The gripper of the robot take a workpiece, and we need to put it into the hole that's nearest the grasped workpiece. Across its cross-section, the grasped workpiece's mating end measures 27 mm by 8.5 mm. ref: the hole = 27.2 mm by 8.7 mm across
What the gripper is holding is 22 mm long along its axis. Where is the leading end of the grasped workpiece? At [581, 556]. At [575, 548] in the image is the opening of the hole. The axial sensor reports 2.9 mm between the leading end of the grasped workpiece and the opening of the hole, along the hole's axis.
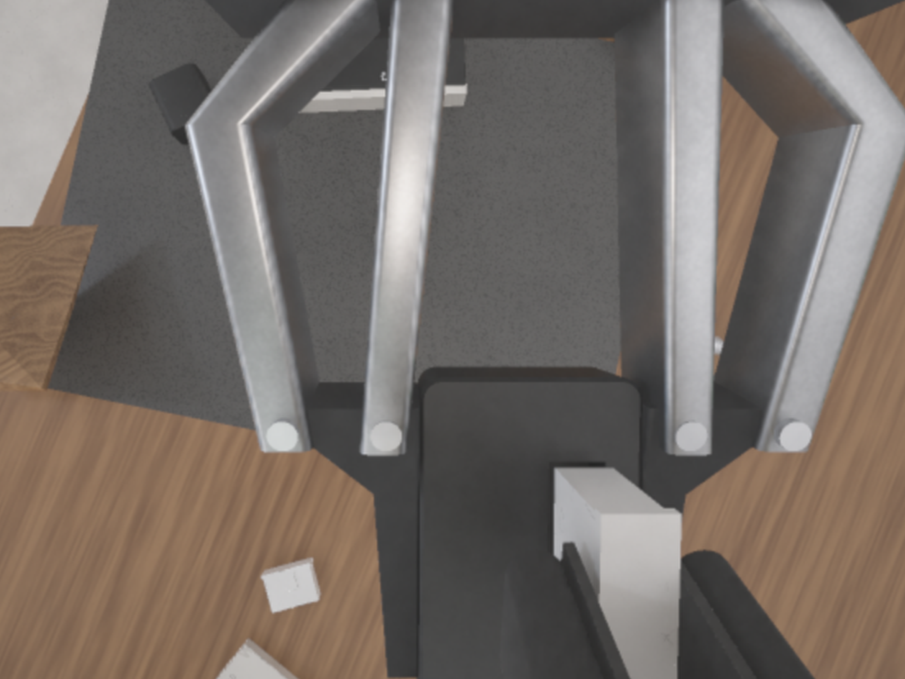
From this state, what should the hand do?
It's lined up and straight, so push it straight in.
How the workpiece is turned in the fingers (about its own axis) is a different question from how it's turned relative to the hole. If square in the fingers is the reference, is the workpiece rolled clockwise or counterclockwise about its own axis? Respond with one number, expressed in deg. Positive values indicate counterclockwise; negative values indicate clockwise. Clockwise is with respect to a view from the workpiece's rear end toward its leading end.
0
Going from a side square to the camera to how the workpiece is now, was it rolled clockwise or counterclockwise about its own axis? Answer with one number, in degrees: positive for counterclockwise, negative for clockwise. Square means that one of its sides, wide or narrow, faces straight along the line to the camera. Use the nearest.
-35
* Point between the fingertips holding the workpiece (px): [606, 604]
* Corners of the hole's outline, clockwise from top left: [548, 461], [606, 461], [602, 634], [546, 634]
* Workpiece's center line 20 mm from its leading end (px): [632, 629]
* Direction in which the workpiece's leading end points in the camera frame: [0.00, -0.06, 1.00]
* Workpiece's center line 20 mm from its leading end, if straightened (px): [632, 629]
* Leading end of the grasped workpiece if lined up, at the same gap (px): [581, 556]
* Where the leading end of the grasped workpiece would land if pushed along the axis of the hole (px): [576, 548]
